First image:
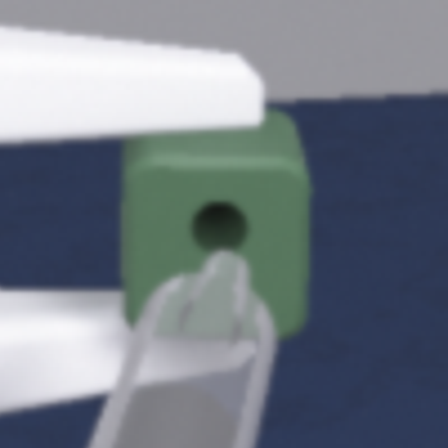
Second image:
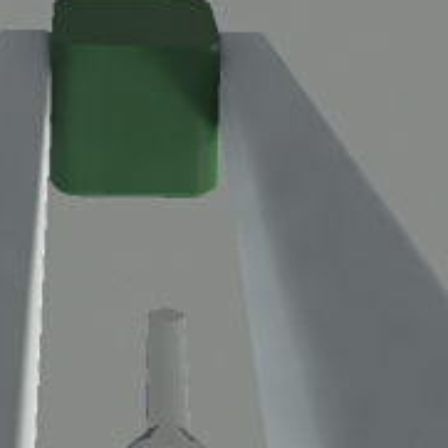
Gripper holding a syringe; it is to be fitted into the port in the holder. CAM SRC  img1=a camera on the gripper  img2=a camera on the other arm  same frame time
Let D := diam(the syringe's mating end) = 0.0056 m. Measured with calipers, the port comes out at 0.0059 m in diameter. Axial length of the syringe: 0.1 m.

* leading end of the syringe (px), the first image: [225, 273]
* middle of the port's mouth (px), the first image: [219, 228]
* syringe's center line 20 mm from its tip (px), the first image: [203, 346]
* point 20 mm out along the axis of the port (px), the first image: [228, 296]
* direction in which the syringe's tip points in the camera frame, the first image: [0.23, -0.20, 0.95]
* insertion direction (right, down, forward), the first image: [0.09, -0.23, 0.97]
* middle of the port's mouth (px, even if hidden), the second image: [152, 165]
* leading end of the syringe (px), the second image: [166, 315]
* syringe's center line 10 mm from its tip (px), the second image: [167, 396]
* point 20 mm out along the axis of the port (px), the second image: [149, 317]
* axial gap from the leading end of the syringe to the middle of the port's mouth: 19.5 mm
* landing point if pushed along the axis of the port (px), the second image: [168, 166]
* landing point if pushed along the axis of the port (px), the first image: [216, 209]
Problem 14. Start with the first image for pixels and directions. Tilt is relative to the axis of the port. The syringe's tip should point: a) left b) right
a
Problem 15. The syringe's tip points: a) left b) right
b
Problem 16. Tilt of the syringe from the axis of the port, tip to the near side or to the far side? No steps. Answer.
far side
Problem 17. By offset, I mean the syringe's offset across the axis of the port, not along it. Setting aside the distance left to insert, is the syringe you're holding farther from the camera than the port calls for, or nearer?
Nearer
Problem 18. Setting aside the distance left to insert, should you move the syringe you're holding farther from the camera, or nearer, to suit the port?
Farther
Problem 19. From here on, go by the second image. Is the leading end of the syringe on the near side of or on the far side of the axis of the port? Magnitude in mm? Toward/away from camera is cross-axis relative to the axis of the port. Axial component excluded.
0.2 mm to the near side
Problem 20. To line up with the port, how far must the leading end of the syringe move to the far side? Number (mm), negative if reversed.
0.2
